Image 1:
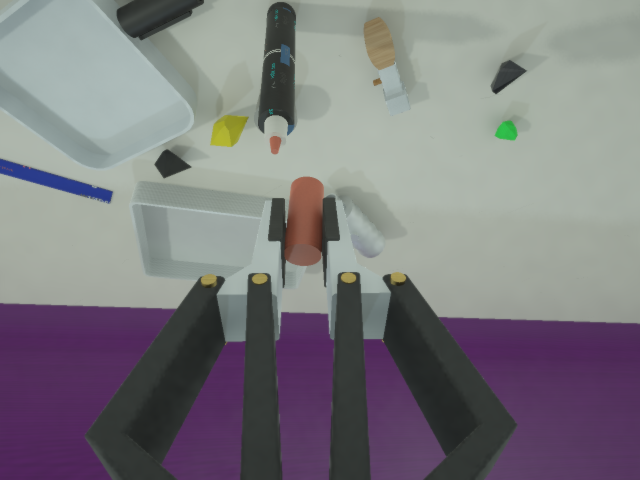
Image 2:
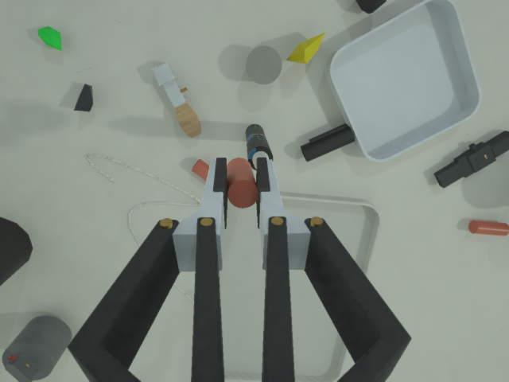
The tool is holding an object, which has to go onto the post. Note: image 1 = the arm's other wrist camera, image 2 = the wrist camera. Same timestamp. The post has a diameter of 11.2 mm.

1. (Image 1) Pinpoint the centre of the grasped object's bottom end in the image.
(307, 188)
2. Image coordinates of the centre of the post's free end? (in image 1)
(274, 151)
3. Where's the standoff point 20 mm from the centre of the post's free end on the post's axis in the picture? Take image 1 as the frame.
(273, 184)
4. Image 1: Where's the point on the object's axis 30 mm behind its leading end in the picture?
(303, 243)
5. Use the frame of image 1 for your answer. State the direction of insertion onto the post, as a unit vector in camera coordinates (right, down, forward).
[-0.03, -0.82, 0.57]
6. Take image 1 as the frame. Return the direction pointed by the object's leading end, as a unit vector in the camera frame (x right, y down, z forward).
[0.03, -0.79, 0.61]
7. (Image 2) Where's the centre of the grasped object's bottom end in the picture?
(238, 169)
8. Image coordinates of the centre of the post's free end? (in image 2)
(262, 166)
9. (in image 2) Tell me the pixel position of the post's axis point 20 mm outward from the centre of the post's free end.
(264, 175)
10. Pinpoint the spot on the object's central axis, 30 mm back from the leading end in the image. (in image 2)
(242, 189)
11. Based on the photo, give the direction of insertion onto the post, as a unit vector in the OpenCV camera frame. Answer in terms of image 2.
[-0.04, -0.34, 0.94]
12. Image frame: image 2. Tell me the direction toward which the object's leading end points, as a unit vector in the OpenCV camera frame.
[-0.10, -0.38, 0.92]
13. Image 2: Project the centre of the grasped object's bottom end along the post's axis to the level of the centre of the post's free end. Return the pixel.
(239, 161)
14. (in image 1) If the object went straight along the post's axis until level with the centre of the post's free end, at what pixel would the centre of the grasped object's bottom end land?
(307, 157)
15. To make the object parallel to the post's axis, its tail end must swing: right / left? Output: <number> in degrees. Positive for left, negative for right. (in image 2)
3
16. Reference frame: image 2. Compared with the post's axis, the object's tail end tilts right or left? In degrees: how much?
right, 3°
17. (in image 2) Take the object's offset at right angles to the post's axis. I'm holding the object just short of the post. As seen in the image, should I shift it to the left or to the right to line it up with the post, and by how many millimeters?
To the right, 14.2 mm
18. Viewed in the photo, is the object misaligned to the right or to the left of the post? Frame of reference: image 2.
Left
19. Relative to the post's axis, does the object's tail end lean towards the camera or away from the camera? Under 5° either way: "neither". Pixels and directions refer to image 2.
neither
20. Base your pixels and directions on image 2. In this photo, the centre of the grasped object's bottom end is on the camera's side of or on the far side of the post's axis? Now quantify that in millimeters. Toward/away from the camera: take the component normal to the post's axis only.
camera's side, 5.0 mm
